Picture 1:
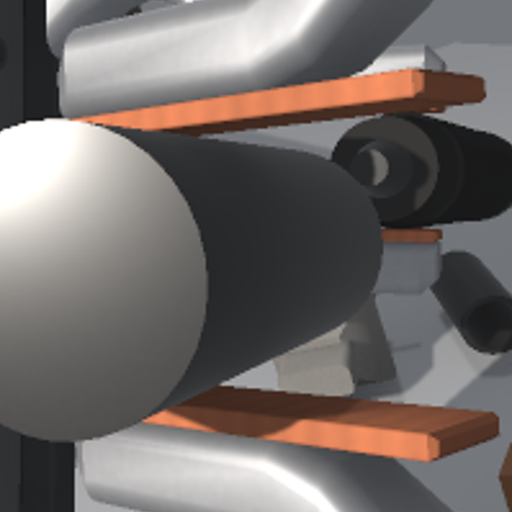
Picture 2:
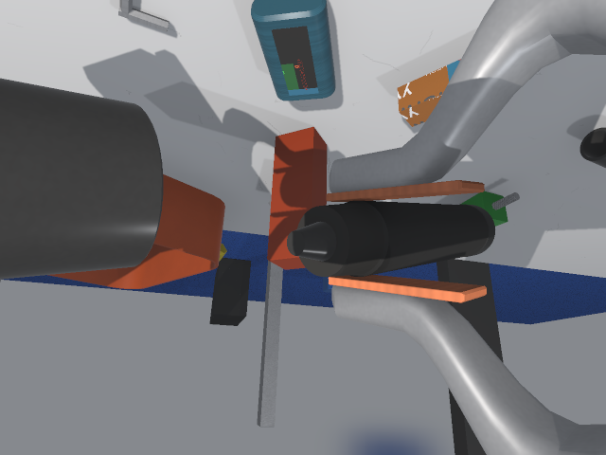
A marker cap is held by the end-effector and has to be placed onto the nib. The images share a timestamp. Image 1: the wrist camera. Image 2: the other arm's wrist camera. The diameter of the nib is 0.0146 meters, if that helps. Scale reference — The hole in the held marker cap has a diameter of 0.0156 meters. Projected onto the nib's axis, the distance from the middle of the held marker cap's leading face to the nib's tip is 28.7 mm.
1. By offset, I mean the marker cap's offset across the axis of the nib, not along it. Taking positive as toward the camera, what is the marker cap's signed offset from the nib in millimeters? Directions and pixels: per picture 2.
+1 mm
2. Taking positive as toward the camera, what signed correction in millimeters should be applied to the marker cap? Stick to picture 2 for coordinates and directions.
-1 mm
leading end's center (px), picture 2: (129, 186)
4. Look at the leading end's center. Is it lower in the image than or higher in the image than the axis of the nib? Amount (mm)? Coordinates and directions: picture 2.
8 mm higher
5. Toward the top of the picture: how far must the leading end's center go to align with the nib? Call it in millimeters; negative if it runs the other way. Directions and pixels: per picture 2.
-8
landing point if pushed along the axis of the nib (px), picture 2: (299, 195)
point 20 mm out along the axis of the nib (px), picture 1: (321, 164)
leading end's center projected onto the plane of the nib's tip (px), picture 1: (357, 236)
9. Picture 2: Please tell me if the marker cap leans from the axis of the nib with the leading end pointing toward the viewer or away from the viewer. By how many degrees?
3° toward
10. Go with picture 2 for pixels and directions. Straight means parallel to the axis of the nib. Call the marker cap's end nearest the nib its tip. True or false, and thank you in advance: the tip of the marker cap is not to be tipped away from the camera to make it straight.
False
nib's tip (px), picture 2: (295, 243)
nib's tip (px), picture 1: (368, 168)
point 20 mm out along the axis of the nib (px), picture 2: (191, 251)
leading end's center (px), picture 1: (282, 245)
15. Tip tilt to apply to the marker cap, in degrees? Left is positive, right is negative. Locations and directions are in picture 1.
-3°
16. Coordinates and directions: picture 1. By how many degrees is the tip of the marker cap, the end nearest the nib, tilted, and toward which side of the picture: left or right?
3° to the left
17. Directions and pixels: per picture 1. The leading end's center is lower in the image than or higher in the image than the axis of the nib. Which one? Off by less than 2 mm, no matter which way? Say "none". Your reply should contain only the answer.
lower
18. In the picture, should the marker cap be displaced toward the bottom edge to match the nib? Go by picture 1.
No
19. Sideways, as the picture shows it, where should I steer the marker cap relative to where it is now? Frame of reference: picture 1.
Further right
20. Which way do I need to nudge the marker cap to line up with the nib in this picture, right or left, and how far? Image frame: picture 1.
Right, 1 mm
